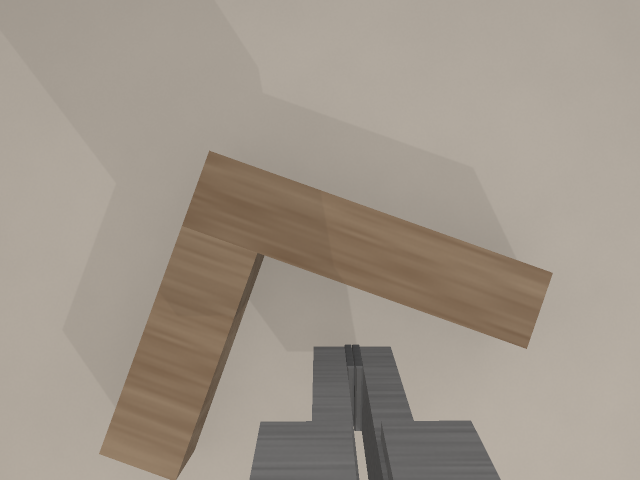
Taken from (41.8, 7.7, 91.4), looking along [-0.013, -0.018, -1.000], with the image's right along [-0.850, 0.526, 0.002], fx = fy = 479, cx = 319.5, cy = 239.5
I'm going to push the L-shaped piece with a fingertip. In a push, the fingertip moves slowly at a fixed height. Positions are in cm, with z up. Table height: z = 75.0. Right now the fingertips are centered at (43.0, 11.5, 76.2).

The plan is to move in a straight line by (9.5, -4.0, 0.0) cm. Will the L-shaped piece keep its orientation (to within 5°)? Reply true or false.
false
